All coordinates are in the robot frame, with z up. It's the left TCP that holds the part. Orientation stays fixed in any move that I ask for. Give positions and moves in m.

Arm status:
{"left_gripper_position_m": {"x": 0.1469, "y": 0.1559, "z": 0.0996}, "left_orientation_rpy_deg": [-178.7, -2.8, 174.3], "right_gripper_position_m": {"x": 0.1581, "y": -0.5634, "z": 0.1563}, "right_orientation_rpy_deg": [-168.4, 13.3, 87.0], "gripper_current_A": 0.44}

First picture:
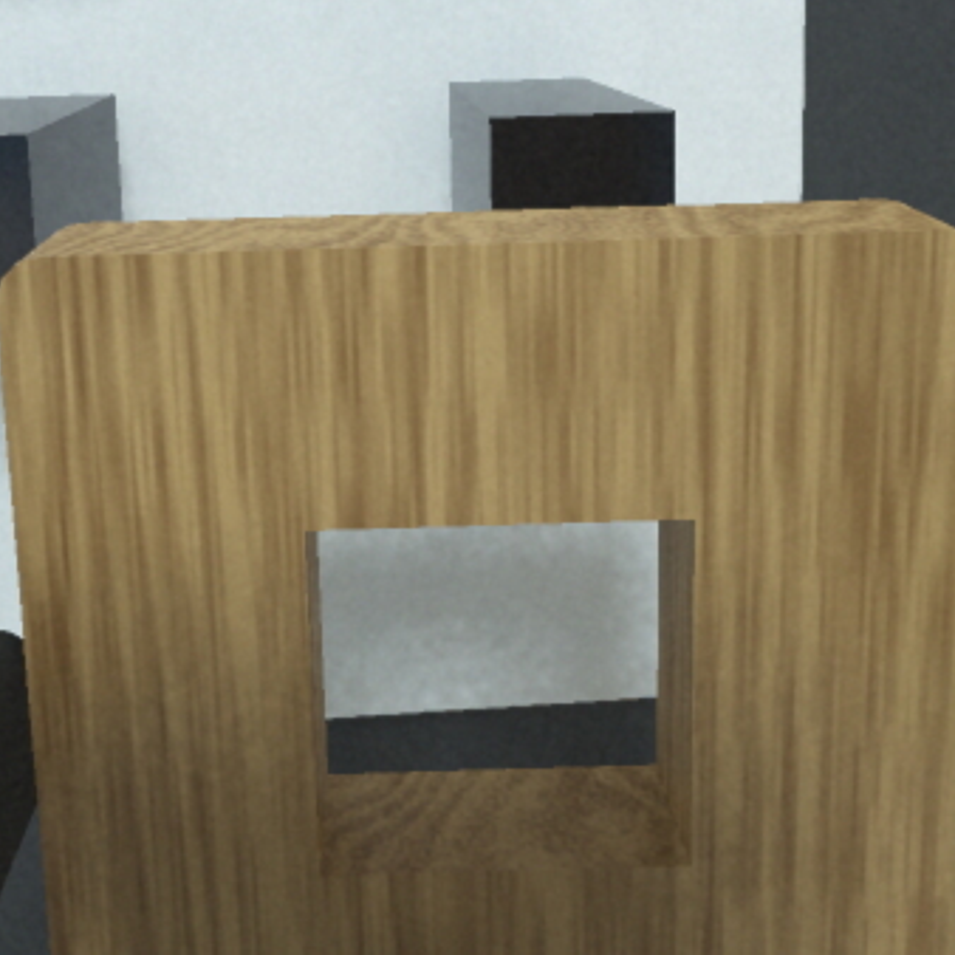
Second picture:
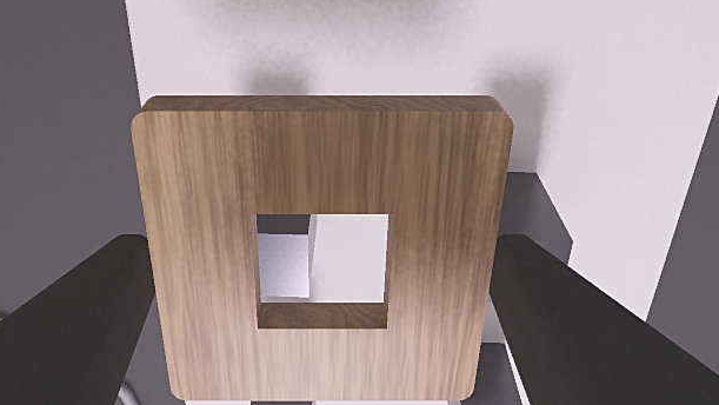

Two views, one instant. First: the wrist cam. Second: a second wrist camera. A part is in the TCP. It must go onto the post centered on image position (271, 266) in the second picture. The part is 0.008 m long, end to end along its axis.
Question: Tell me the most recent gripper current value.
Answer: 0.44 A

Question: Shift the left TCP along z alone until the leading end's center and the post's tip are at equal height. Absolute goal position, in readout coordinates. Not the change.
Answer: {"x": 0.1469, "y": 0.1559, "z": 0.0714}
